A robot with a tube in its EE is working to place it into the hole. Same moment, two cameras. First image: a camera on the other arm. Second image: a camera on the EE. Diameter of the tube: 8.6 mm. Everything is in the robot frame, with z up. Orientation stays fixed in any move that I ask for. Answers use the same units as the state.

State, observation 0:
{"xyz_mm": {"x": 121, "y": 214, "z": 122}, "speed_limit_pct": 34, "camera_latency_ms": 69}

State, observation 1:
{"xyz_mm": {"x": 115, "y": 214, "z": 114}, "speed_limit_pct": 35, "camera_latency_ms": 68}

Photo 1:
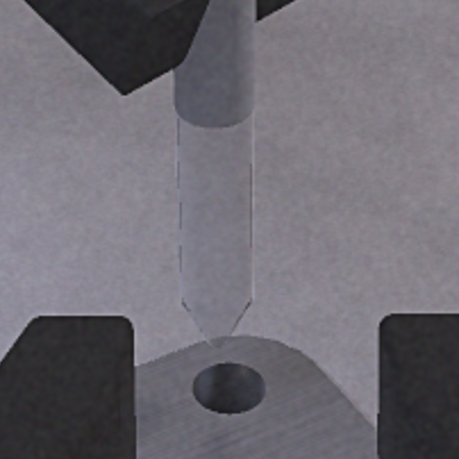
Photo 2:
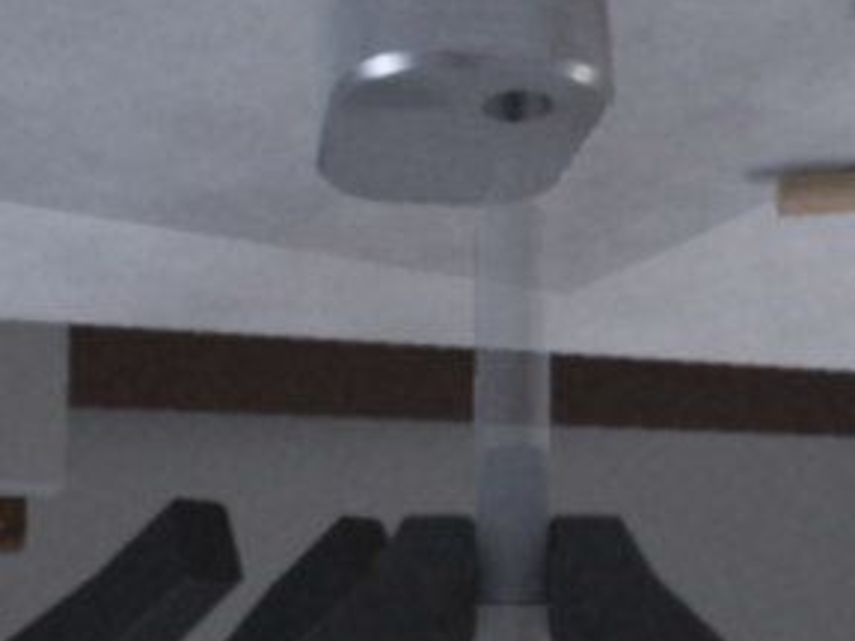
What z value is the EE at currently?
114 mm

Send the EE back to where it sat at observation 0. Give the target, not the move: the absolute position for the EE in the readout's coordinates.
{"x": 121, "y": 214, "z": 122}
